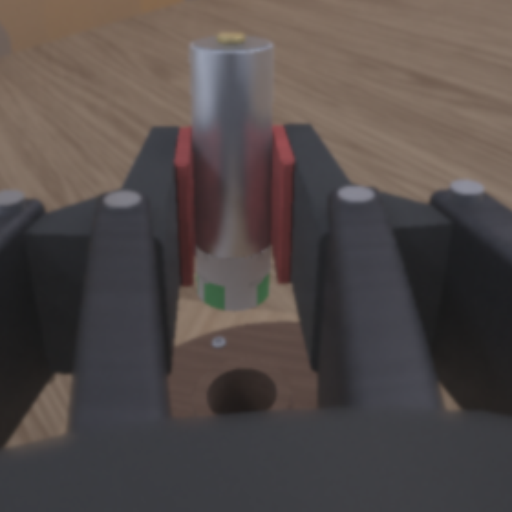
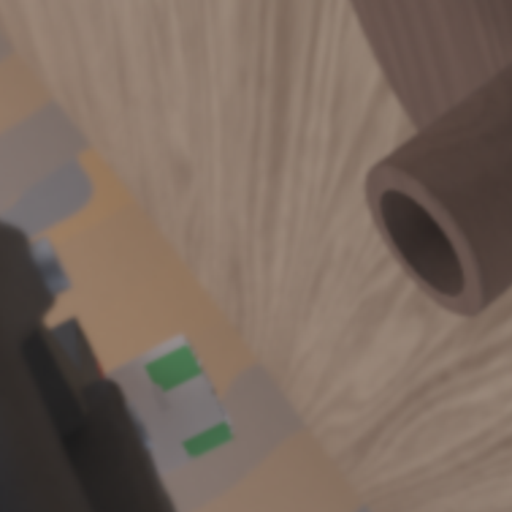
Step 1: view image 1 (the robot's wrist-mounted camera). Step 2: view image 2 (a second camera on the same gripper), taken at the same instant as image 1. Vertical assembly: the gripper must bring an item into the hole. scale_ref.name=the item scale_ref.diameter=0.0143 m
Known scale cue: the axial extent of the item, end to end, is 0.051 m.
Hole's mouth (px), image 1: x=241, y=394
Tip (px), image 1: x=233, y=291
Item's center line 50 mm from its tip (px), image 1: x=231, y=42
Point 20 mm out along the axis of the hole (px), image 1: x=232, y=337
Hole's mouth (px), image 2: x=421, y=243
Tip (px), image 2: x=210, y=385
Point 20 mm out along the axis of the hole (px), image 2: x=302, y=334
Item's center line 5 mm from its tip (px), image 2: x=173, y=404
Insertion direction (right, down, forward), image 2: [0.82, -0.57, 0.01]
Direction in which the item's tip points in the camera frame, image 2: [0.89, -0.45, -0.10]
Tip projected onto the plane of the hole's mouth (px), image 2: x=415, y=232
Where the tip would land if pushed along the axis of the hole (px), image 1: x=249, y=393
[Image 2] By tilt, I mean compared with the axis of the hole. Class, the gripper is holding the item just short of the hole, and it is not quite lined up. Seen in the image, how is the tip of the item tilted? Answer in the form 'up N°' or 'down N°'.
down 9°
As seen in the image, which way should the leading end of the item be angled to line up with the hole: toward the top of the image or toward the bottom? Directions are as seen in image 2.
top
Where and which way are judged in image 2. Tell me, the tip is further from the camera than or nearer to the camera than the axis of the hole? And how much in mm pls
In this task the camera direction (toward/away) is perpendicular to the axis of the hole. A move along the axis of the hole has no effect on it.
Nearer, 0.7 mm
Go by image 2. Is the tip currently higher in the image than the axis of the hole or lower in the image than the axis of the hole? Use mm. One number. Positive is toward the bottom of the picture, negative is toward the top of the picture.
-1.6
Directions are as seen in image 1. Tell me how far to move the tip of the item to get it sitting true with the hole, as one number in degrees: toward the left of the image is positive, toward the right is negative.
-7°
